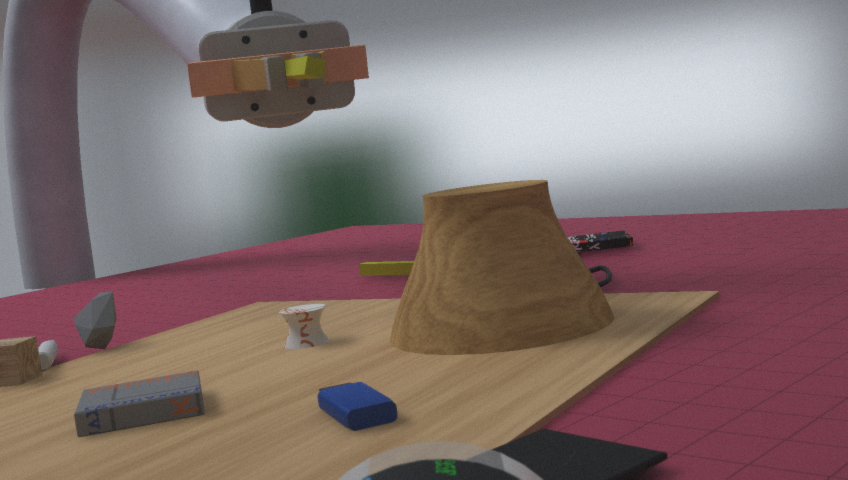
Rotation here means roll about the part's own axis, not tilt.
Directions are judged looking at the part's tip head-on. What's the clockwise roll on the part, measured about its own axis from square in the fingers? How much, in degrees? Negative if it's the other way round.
17.3

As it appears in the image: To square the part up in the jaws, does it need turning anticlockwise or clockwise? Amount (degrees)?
Anticlockwise, 17.3 degrees

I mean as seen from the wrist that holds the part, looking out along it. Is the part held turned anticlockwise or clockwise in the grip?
Anticlockwise
